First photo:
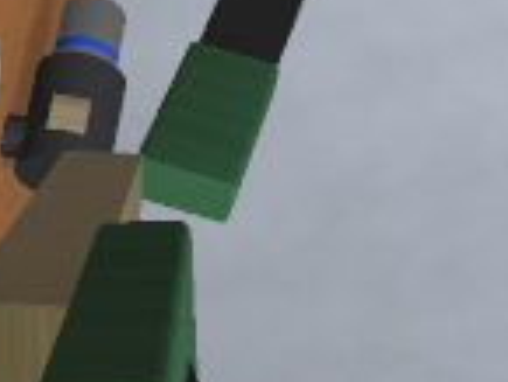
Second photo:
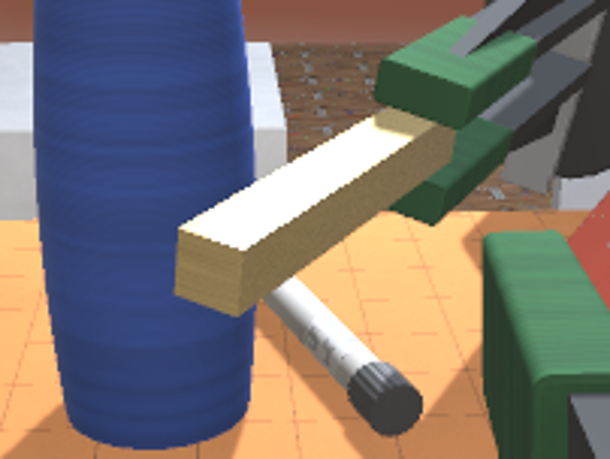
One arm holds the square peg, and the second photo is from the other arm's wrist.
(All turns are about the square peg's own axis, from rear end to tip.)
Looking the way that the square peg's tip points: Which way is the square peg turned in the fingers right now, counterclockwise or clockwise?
clockwise
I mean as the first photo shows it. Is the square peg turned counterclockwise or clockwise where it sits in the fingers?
clockwise
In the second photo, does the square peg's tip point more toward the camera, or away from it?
toward
